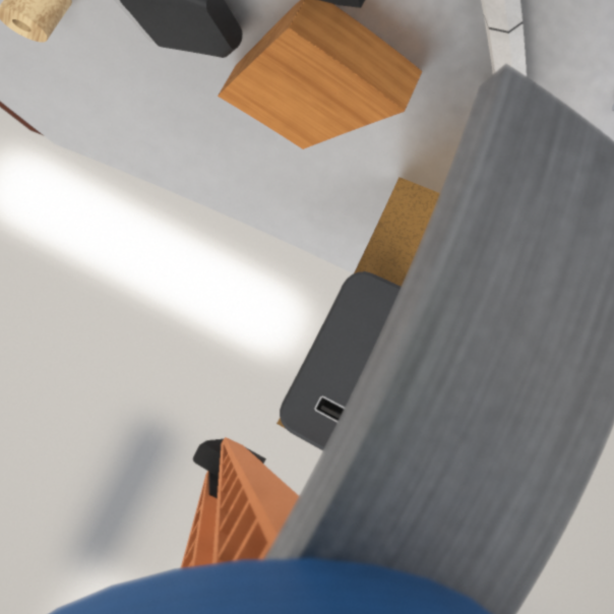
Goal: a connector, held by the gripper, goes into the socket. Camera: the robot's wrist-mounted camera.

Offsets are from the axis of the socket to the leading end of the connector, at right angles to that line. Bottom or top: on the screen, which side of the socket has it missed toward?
bottom
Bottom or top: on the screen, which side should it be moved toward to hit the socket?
top
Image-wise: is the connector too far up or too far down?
Too far down
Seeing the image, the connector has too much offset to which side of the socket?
The left
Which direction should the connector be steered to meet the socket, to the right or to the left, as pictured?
It should be steered to the right.
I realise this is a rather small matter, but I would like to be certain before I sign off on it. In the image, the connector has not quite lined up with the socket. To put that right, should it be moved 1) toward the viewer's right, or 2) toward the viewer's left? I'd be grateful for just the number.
1
